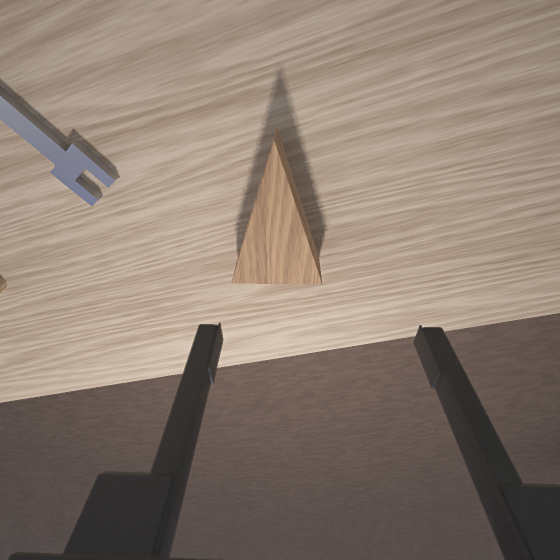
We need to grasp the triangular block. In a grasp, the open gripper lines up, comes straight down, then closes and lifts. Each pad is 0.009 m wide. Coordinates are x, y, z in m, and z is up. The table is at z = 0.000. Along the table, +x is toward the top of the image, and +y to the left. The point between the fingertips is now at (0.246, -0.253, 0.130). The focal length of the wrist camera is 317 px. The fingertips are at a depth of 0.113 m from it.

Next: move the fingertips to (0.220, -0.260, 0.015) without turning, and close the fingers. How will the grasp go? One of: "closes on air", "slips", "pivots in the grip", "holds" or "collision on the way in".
collision on the way in
